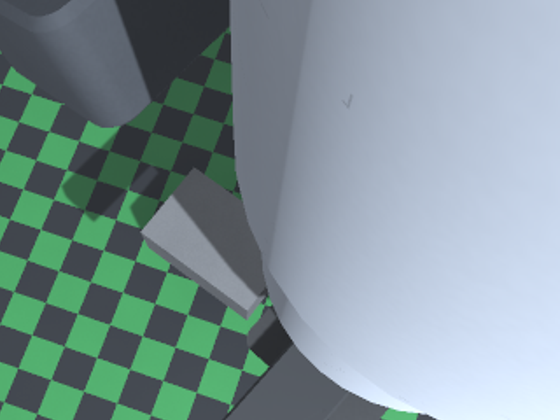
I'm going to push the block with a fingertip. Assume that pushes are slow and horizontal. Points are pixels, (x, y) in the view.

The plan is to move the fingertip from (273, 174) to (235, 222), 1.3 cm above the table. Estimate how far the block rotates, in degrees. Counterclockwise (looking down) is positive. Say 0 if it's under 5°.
0

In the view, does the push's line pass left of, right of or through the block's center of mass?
Through it

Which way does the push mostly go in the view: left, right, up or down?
down
